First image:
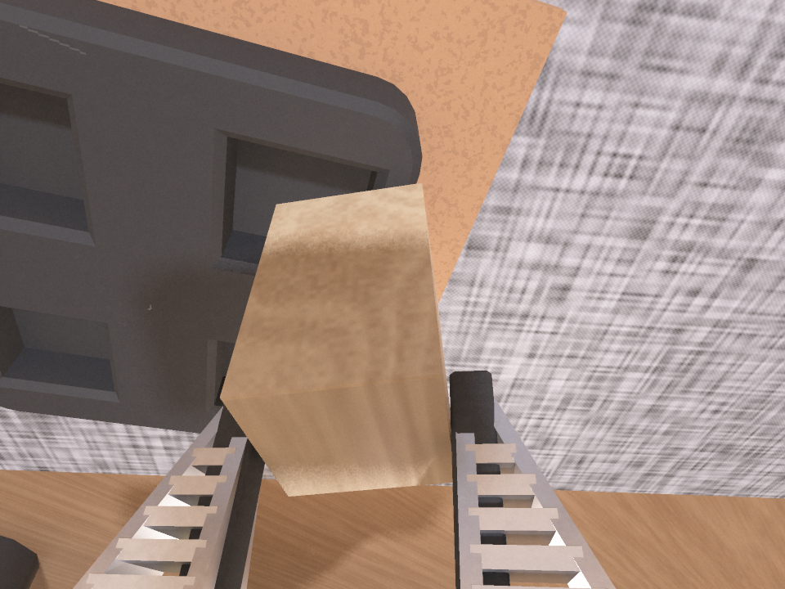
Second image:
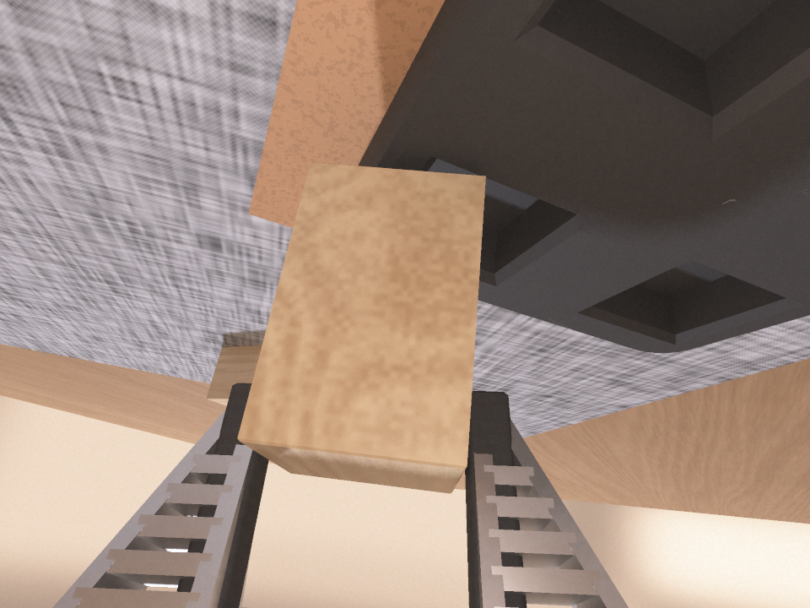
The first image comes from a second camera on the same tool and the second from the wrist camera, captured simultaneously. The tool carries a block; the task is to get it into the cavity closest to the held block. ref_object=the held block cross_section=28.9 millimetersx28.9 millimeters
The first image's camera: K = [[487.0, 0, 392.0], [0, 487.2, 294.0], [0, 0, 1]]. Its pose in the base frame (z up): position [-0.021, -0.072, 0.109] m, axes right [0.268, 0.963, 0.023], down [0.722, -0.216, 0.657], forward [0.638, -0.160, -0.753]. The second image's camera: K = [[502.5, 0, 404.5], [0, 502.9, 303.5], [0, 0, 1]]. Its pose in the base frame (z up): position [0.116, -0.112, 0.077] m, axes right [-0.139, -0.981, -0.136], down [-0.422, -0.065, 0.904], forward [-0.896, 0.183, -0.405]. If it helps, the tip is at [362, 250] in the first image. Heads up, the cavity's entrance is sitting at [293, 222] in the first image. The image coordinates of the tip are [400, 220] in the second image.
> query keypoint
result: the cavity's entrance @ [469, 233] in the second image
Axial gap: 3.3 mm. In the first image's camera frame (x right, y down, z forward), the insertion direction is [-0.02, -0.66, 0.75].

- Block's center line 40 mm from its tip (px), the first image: [354, 411]
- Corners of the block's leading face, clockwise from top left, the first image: [276, 203], [421, 182], [436, 291], [315, 306]
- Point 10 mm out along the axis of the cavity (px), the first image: [286, 250]
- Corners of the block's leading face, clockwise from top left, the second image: [310, 160], [486, 174], [469, 266], [336, 253]
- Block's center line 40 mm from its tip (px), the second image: [367, 431]
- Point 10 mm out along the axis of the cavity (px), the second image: [465, 277]
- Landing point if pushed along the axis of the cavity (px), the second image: [402, 205]
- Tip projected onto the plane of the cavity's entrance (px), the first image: [363, 241]

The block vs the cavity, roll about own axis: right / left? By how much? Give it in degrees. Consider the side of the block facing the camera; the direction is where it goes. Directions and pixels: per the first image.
Left, 24°

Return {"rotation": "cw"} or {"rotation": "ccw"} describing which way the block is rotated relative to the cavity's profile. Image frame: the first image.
{"rotation": "ccw"}

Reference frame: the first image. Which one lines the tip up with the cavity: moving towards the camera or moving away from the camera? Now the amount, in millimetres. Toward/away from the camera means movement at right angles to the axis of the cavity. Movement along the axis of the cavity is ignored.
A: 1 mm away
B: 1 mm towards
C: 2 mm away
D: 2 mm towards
D

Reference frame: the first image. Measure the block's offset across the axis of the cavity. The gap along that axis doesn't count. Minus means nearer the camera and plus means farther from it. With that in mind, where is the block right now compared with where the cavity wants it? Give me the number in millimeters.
+2 mm

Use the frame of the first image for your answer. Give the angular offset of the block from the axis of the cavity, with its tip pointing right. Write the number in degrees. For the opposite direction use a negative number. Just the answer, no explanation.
0

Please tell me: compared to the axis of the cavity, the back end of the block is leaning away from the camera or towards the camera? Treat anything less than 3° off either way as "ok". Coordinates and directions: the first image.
ok

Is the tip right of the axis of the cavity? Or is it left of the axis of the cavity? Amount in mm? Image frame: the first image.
Right, 15 mm
